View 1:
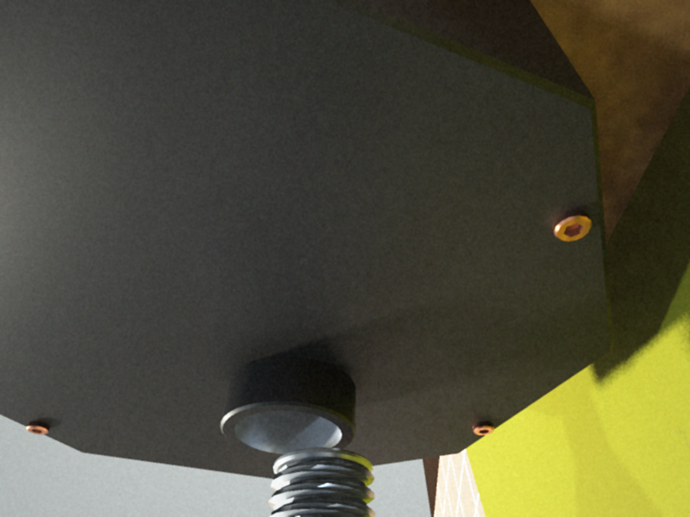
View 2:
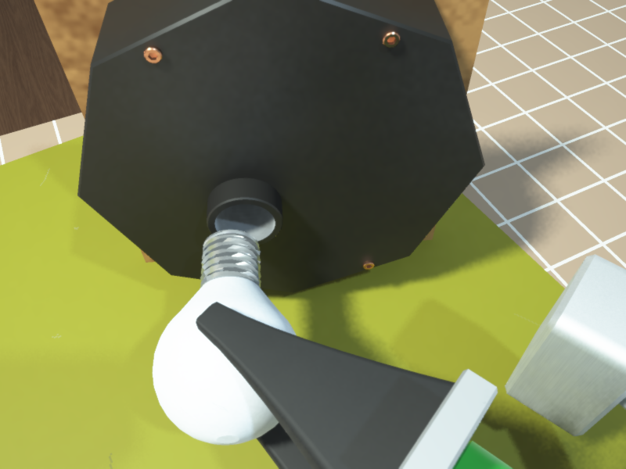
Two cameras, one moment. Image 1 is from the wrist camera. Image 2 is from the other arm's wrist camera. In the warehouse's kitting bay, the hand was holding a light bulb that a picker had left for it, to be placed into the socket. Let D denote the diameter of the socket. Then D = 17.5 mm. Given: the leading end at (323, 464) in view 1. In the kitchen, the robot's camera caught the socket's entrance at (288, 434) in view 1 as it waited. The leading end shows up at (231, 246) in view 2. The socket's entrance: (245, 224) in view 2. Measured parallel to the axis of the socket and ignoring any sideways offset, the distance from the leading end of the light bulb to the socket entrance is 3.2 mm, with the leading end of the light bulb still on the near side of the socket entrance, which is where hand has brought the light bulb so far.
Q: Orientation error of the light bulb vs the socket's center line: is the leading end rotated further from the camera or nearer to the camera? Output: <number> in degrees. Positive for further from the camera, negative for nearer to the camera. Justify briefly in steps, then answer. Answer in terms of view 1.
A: If it were straight, the light bulb would be seen about 70° from end-on
It's seen about 71° from end-on
Its back end leans 71 - 70 = 1° further from the camera, so its leading end points nearer to the camera
So: -1

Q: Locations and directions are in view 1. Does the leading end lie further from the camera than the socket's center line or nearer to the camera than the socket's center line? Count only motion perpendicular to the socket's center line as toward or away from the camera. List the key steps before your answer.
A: View 1: leading end at (323, 464), socket at (288, 434)
View 2: leading end at (231, 246), socket at (245, 224)
Let g be the gap along the axis, d the offset away from view 1's camera, and s the offset to the right in view 1
s ≈ 6.2 mm
In view 1 it looks 4.4 mm out along the axis: 0.92 g + 0.38 d - 0.01 s = 4.4
In view 2 it looks -4.1 mm across the axis (right is positive): -1.0 d - 0.01 s = -4.1
Solving: g = 3.2 mm, d = 4.0 mm
So: further
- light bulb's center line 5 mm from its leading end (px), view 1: (322, 497)
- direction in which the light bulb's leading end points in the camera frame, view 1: [0.02, -0.74, 0.67]
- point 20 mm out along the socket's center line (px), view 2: (245, 280)
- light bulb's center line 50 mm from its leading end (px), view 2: (228, 409)
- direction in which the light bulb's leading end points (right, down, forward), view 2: [-0.08, -0.77, 0.63]
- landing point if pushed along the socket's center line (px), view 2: (231, 237)
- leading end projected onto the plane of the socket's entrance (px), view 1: (324, 445)

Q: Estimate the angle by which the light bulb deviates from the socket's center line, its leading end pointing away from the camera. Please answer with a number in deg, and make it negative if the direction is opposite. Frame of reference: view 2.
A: 0
